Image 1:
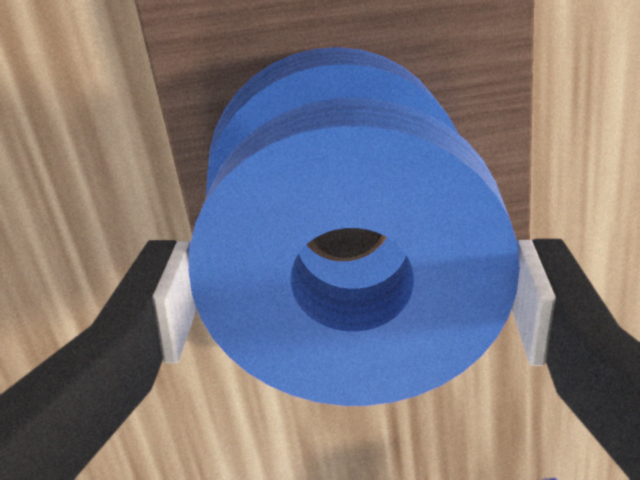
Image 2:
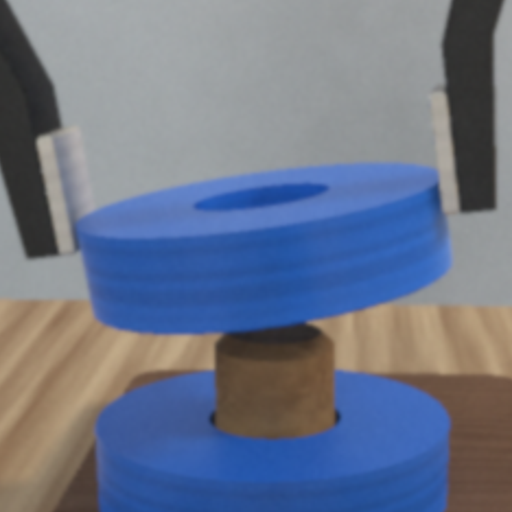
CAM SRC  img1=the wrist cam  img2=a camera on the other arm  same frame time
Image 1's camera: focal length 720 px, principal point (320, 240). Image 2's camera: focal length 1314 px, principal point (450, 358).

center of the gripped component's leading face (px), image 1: (352, 241)
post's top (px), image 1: (347, 225)
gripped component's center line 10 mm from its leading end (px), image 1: (352, 271)
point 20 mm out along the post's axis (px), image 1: (363, 282)
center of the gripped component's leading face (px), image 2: (275, 283)
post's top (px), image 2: (274, 331)
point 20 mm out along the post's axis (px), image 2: (274, 198)
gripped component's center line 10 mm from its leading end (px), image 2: (264, 217)
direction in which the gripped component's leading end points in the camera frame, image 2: [0.11, 0.95, 0.29]
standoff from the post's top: 7.3 mm
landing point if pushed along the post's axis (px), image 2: (275, 330)
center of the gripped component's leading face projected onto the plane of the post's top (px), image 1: (347, 222)

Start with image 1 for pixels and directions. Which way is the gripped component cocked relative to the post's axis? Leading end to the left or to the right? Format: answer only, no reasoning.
right

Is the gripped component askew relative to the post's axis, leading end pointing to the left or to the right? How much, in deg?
right, 8 degrees

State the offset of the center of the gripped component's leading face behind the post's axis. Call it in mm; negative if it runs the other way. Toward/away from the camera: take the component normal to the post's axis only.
-0.5
